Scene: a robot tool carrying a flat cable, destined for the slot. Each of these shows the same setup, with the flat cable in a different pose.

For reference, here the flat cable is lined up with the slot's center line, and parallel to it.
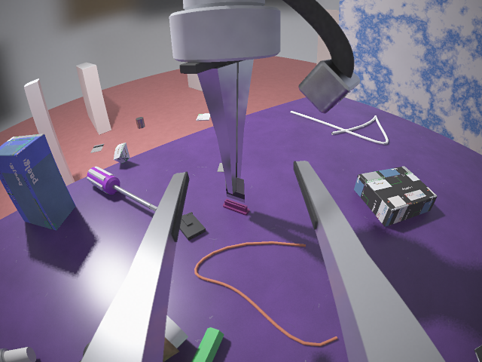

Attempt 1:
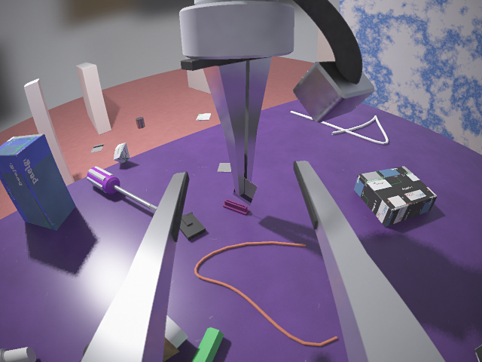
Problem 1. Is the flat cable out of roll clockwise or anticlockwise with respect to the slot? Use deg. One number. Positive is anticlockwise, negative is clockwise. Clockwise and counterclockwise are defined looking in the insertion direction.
-4
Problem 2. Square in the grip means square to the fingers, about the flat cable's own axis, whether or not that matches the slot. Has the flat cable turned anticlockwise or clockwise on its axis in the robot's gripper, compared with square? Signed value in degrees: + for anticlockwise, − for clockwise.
+12
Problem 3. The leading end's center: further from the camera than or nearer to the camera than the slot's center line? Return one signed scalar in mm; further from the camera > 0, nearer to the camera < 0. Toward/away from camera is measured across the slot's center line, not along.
-3.7
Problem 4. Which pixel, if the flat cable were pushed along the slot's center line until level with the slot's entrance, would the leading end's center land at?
(241, 205)
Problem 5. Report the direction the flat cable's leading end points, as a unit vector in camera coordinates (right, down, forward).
[-0.22, 0.68, 0.70]

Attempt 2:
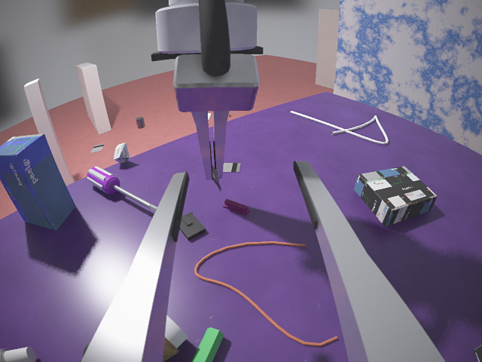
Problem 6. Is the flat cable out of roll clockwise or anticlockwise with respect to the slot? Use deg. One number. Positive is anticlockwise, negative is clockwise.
-32
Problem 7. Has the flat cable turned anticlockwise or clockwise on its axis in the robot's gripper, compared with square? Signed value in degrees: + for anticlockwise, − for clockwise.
+16
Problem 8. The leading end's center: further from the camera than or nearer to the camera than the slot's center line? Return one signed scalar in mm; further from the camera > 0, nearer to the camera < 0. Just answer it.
+16.4
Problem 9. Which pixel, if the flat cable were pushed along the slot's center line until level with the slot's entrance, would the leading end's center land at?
(218, 194)
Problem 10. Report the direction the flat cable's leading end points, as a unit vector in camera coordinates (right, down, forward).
[0.11, 0.78, 0.61]

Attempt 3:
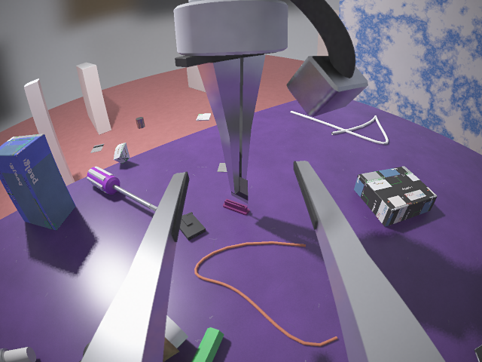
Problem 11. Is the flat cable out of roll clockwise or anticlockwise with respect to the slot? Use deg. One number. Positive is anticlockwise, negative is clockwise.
-10
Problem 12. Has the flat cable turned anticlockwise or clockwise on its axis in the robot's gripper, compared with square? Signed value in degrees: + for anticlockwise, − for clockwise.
+5
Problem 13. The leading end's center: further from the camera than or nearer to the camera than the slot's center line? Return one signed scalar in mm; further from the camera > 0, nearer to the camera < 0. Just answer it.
-4.9
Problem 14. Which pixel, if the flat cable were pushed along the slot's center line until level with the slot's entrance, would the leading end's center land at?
(240, 206)
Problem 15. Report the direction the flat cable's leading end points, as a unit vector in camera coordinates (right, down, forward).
[0.04, 0.80, 0.60]

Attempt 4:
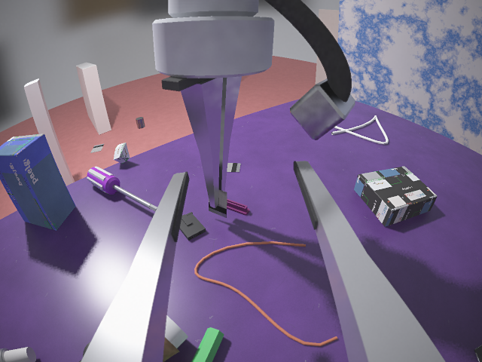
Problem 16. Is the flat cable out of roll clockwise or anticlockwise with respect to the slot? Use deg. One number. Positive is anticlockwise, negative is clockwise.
-2
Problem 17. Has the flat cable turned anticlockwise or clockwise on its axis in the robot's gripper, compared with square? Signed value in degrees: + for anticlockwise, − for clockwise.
-4
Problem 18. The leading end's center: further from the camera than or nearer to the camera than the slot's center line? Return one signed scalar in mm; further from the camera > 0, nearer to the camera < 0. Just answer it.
-13.9
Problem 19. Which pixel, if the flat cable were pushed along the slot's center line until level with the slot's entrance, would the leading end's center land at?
(217, 214)
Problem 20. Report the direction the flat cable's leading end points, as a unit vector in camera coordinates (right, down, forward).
[-0.05, 0.89, 0.45]

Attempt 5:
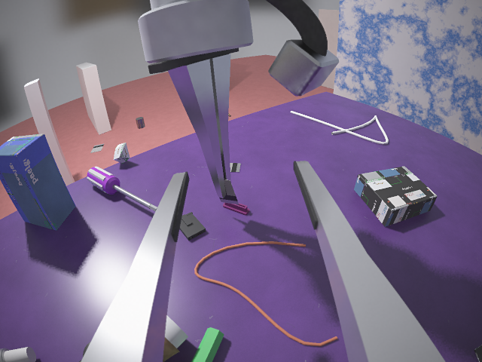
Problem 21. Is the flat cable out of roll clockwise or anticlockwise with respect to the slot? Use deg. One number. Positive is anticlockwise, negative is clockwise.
0
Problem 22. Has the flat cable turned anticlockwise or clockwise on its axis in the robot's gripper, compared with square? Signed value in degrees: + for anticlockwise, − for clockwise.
-1
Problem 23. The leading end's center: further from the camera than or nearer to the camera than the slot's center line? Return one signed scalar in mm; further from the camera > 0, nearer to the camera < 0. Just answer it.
-10.2
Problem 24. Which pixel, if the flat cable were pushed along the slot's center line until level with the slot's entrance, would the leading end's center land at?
(230, 210)
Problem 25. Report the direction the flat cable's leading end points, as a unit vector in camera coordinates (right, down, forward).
[0.27, 0.81, 0.52]

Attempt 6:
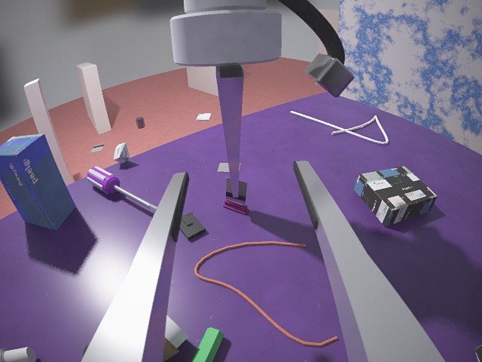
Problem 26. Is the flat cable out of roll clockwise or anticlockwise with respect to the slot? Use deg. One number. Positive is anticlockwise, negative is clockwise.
+10
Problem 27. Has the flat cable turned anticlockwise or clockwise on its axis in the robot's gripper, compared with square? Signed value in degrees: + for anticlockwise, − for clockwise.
-24
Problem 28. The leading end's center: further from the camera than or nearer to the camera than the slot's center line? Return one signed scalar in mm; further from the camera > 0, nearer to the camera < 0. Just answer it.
+0.1
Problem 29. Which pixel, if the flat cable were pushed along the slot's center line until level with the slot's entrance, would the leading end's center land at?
(235, 203)
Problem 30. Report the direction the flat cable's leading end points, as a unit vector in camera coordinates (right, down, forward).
[-0.06, 0.77, 0.63]

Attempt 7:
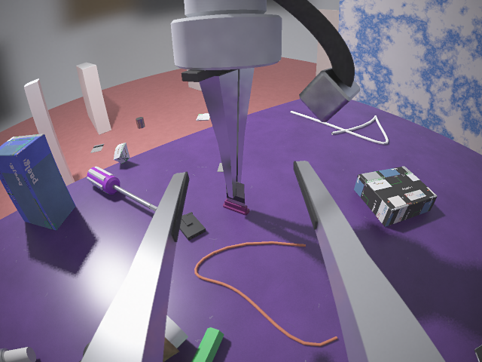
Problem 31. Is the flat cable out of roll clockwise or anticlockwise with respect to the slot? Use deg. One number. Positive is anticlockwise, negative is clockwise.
0
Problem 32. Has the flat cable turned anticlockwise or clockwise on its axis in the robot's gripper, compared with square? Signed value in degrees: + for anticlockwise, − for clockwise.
0
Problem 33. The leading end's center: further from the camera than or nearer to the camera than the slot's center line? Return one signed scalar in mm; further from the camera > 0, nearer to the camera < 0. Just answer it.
0.0
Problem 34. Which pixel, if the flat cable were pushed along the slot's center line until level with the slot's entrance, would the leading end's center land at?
(235, 203)
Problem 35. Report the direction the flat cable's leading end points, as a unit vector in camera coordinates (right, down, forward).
[0.04, 0.81, 0.59]
